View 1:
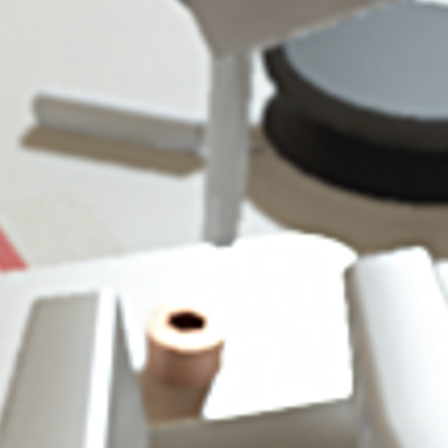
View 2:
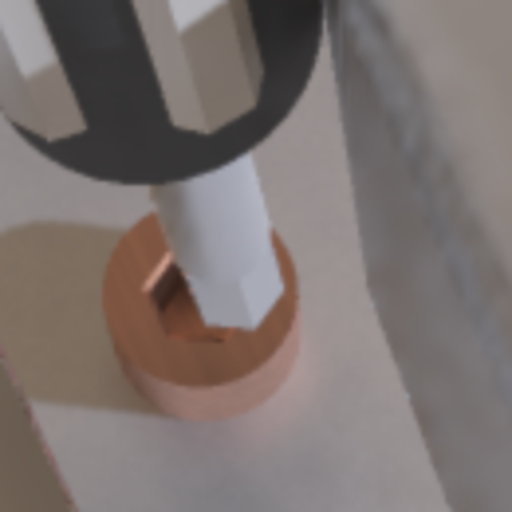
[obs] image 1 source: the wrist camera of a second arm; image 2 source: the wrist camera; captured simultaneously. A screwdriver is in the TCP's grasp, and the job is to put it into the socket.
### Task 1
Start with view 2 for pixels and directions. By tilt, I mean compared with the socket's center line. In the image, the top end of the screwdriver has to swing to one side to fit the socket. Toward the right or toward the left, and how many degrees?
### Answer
Toward the right, 3°
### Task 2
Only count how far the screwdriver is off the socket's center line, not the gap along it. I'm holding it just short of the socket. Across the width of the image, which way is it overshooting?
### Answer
To the right.
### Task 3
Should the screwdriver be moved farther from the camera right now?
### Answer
Yes
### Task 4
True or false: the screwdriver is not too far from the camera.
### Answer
True
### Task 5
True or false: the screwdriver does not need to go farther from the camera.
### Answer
False
